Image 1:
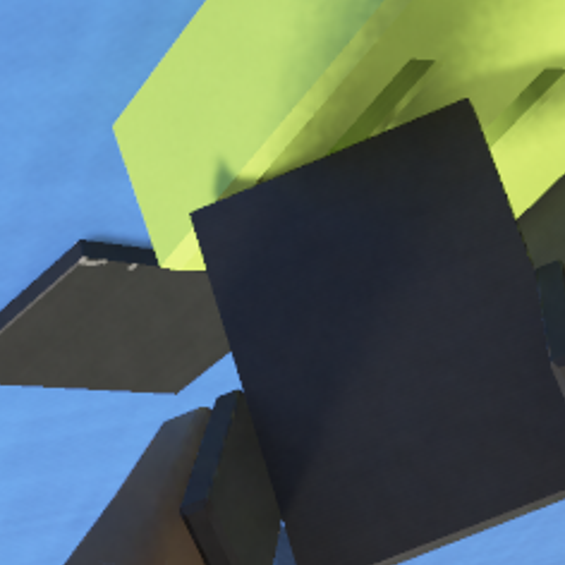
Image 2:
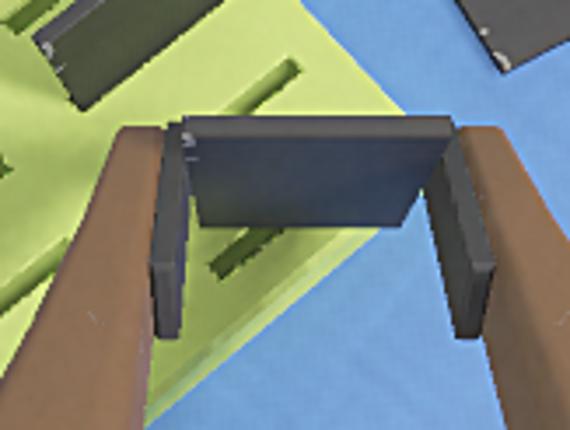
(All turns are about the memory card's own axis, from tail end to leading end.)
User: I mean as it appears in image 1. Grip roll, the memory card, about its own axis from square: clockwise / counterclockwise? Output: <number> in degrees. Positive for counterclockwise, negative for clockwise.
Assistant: 0
